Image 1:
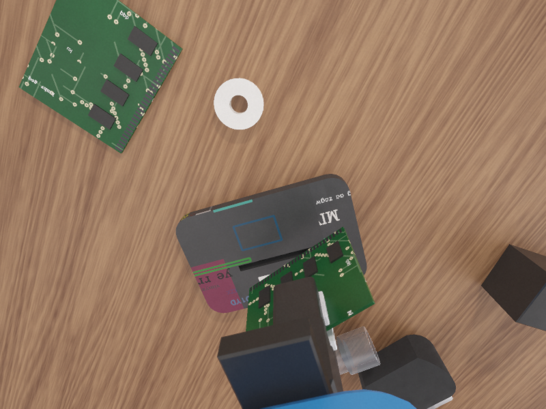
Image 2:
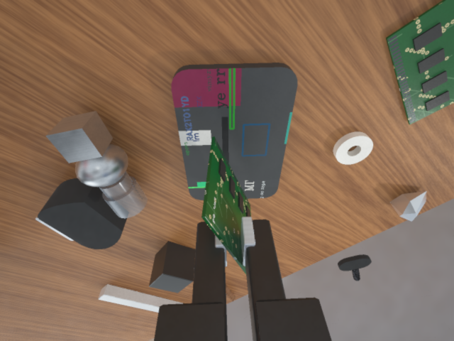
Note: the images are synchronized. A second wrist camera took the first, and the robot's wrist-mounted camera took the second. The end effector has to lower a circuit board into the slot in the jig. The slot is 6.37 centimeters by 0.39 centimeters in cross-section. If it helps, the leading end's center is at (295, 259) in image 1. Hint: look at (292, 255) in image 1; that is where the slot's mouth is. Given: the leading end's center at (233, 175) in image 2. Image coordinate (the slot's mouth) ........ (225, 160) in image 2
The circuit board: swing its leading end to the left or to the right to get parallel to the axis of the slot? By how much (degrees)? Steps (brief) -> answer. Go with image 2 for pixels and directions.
Leading end at (233, 175)
50 mm back along its center line: (233, 247)
If it were straight, that would be at (239, 247)
The difference has a component of 6.7 px to the left
At about 2.13 px/mm, that's 6.7 / 2.13 = 3.1 mm
Its tail end leans asin(3.1 / 50) = 4° that way, so its leading end points to the right
Answer: 4 degrees left
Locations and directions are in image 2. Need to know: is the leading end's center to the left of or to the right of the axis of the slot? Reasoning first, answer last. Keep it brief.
Leading end at (233, 175), slot at (225, 160)
Gap along the axis ≈ 12.6 mm
Pushed straight in, it lands at (232, 162)
Its miss has a component of 6.5 px to the right
Scale that way ≈ 1.5 px/mm
Offset = 6.5 / 1.5 = 4.3 mm
Answer: Right
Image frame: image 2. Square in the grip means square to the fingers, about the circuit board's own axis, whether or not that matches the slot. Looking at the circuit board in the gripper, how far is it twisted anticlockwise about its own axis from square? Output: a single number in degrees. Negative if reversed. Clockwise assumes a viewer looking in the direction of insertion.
22
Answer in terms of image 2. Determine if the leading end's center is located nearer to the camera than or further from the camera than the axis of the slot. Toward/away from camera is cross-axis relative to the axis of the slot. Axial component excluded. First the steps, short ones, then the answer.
Image 2: leading end at (233, 175), slot at (225, 160)
Image 1: leading end at (295, 259), slot at (292, 255)
Let g be the gap along the axis, d the offset away from image 2's camera, and s the offset to the right in image 2
s ≈ 4.3 mm
In image 2 it looks 9.6 mm out along the axis: 0.63 g + 0.78 d - 0.02 s = 9.6
In image 1 it looks 1.0 mm across the axis (right is positive): 0.97 d - 0.25 s = 1.0
Solving: g = 12.7 mm, d = 2.1 mm
Answer: Further
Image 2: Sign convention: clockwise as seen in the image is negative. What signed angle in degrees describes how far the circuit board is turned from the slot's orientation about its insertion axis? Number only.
22
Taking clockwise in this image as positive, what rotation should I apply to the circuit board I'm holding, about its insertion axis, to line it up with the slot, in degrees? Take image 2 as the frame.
+22°
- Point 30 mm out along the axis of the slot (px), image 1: (295, 287)
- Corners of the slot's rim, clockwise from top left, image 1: (238, 266), (347, 237), (348, 243), (240, 271)
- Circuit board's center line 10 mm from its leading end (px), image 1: (296, 271)
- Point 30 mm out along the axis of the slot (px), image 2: (227, 193)
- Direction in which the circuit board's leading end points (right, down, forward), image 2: [0.02, -0.66, 0.75]
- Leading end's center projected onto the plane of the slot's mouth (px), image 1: (293, 247)
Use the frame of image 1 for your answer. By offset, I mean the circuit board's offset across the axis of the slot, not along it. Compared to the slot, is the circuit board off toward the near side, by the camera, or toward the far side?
Toward the near side, 4.7 mm.
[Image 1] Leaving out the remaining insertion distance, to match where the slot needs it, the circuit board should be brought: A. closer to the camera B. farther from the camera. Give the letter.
B
